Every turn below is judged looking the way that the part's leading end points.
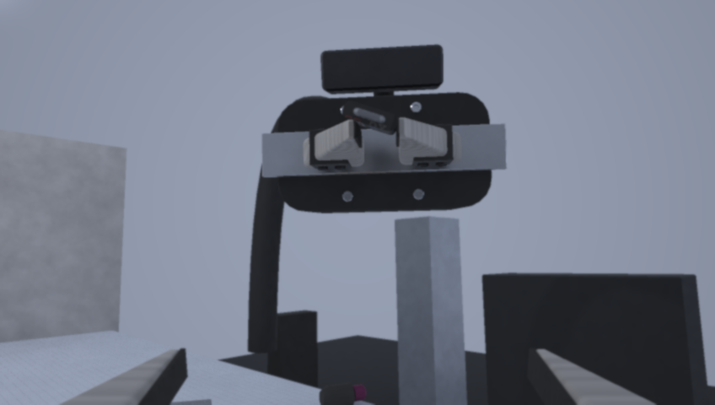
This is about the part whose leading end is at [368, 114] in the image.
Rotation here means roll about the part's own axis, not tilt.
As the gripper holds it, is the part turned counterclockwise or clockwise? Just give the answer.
counterclockwise
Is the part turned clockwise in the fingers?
no
